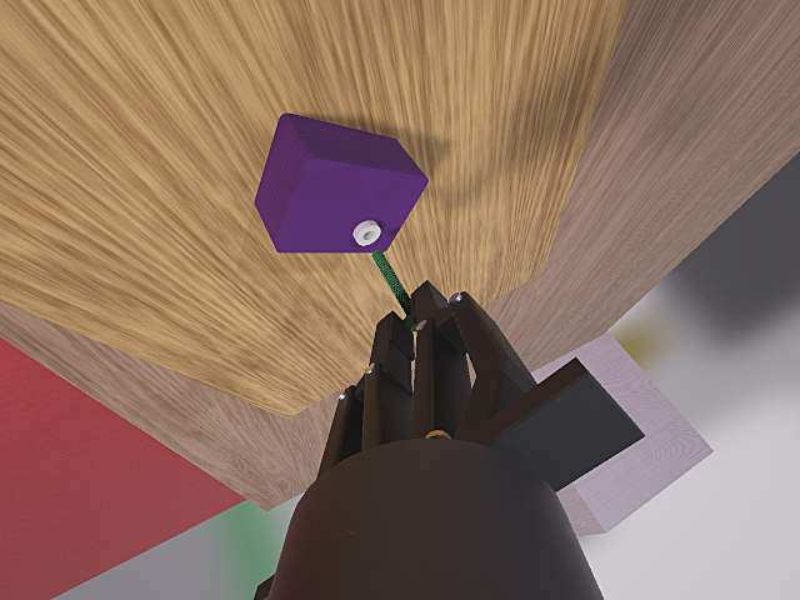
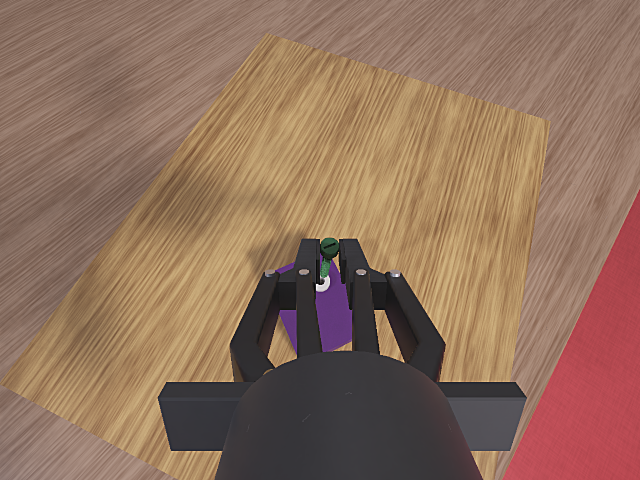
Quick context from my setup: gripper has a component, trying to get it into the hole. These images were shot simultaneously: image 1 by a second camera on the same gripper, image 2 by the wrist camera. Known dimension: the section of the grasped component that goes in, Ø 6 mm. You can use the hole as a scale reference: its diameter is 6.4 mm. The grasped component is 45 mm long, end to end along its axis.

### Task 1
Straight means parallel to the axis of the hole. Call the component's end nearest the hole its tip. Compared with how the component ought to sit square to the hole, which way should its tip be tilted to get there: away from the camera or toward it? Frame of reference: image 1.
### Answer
Away from the camera

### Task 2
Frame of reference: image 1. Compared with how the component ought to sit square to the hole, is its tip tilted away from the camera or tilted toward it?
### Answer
Toward it

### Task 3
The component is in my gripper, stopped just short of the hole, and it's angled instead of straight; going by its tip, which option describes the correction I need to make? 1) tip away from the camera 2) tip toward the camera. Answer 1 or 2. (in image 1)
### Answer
1

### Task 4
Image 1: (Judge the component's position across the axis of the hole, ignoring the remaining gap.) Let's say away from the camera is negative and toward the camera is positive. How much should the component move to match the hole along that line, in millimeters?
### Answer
+2.4 mm

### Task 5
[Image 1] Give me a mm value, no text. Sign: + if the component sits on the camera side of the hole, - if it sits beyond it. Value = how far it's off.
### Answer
-2.4

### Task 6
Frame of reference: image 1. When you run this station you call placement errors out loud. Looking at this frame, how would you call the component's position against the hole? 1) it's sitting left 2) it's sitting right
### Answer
1

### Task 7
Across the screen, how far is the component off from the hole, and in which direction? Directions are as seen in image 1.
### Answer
1.4 mm to the left
